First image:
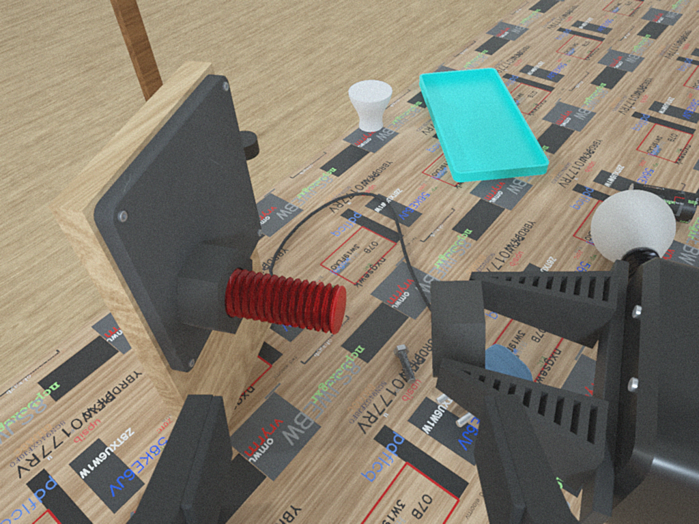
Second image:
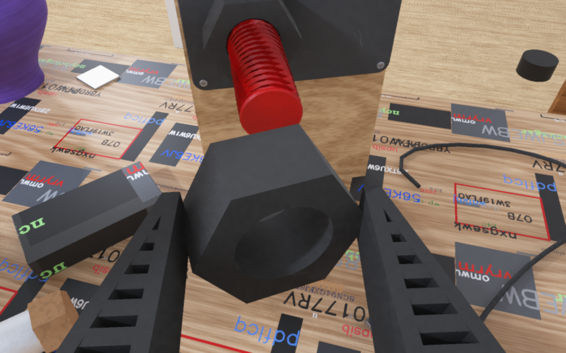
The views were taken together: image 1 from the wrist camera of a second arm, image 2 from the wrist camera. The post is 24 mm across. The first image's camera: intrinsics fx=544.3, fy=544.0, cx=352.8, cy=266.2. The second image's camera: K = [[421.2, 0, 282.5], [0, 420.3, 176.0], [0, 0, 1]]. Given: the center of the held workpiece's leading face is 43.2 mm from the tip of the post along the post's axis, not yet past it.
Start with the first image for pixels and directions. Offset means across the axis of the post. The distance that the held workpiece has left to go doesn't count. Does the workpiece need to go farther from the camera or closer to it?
Farther from the camera, by 13.2 mm.

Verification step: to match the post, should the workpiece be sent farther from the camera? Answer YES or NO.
YES

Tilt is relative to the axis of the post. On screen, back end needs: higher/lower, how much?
Lower, 10°

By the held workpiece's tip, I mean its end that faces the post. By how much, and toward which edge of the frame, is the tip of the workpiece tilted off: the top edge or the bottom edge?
10° toward the bottom edge

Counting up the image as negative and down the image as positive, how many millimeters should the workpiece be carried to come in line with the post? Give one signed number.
-2.2 mm

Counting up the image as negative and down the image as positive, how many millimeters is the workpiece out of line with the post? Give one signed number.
+2.2 mm

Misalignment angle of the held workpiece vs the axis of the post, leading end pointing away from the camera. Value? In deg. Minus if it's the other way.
-2

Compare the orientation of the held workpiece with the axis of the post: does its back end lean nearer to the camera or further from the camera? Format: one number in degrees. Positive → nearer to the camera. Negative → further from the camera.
-2

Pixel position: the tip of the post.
[340, 310]

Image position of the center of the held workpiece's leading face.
[431, 330]

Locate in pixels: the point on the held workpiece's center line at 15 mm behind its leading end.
[467, 330]

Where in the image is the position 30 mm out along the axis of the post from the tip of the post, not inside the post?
[404, 321]

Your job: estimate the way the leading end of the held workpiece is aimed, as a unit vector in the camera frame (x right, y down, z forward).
[-0.99, 0.02, 0.14]

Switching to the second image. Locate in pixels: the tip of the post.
[271, 116]

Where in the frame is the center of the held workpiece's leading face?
[260, 190]

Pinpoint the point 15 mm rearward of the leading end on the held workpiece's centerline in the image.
[277, 229]

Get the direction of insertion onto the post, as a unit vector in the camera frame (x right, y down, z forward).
[-0.17, -0.71, 0.69]

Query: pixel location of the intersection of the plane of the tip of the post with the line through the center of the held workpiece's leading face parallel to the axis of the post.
[243, 98]

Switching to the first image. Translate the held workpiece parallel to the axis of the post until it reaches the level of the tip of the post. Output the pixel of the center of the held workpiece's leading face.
[333, 313]

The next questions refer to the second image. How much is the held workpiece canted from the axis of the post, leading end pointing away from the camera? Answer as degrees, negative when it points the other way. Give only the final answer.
3
